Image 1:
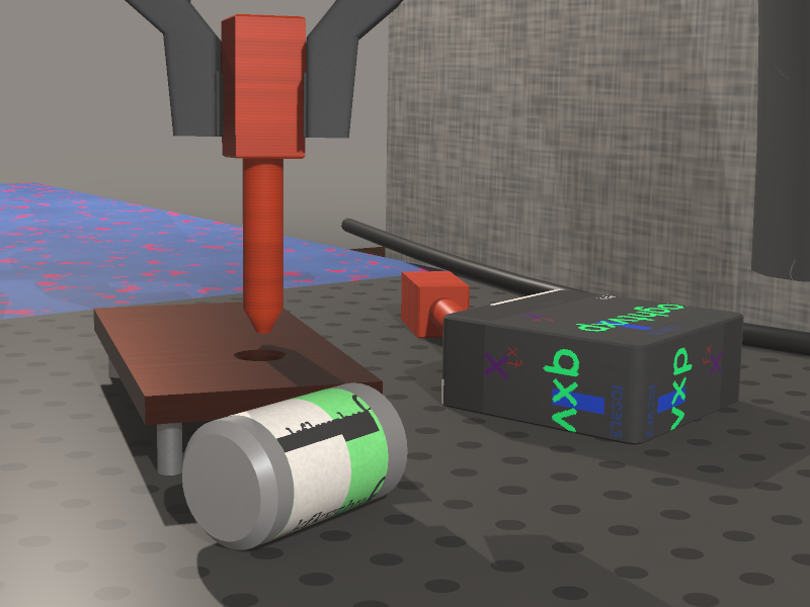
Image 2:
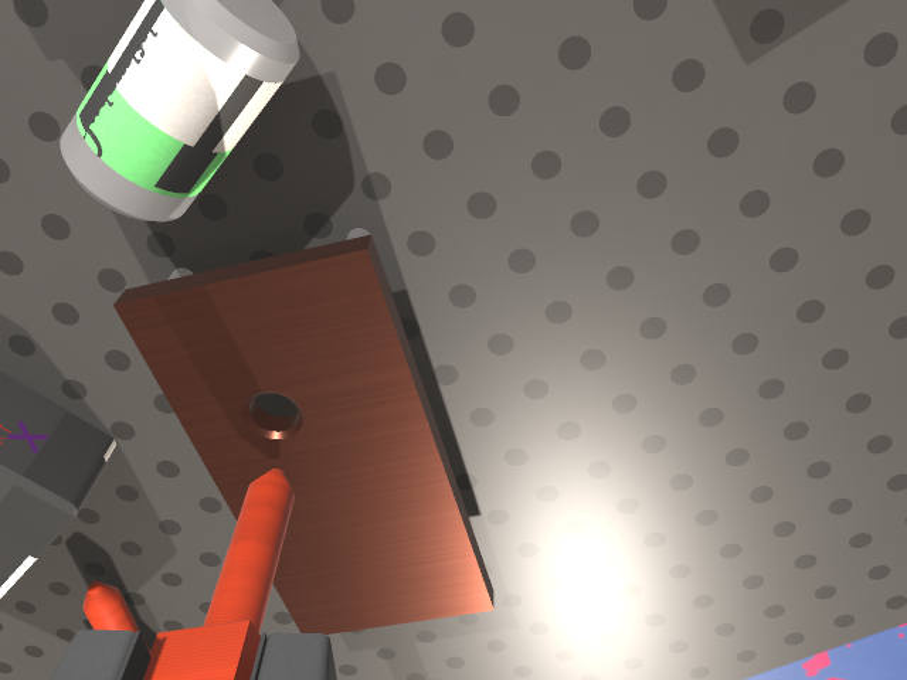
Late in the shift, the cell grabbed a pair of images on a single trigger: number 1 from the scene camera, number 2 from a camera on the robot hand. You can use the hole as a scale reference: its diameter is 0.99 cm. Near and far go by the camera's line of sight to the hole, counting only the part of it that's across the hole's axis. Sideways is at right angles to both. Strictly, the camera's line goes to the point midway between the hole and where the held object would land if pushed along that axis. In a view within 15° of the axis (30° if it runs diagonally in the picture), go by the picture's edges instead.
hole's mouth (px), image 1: (260, 355)
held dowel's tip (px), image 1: (263, 332)
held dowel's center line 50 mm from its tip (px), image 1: (262, 115)
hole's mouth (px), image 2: (272, 416)
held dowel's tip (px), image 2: (277, 473)
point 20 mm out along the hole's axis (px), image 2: (248, 486)
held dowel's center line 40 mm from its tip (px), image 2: (225, 649)
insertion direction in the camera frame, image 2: [0.02, -0.55, 0.83]
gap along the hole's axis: 2.5 mm
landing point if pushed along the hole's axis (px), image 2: (279, 465)
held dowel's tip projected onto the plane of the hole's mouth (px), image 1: (263, 343)

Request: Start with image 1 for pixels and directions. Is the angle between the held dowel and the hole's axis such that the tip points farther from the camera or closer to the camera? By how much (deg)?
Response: closer, 3 degrees

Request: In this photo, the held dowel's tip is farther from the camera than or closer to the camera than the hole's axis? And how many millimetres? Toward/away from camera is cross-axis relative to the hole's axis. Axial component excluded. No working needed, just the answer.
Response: farther, 13.1 mm

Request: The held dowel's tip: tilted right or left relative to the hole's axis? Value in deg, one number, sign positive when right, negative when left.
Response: 0
